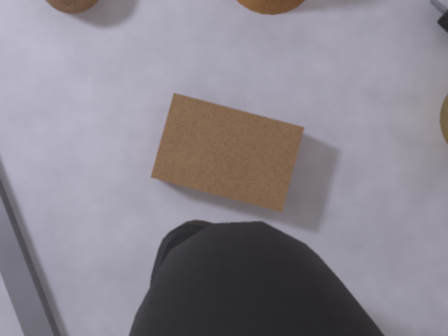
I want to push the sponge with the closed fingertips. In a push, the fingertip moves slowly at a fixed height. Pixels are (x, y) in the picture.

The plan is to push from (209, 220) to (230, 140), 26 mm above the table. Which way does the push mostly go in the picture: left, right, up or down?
up

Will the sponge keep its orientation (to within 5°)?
Yes
